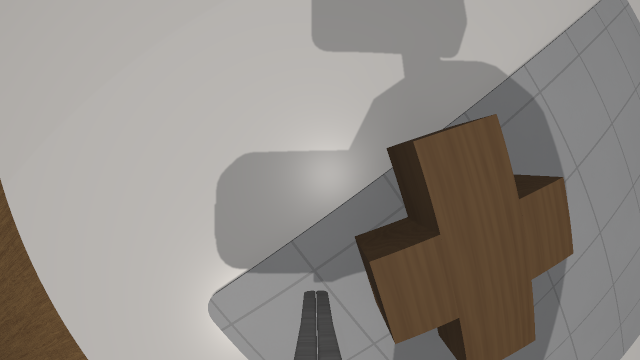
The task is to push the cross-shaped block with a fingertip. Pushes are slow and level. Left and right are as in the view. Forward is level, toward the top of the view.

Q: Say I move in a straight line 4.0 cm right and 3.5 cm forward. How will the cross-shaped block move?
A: It slides, and turns clockwise by about 30° (seen from above).

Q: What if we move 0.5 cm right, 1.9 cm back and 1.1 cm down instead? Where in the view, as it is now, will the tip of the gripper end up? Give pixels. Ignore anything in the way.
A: [327, 330]
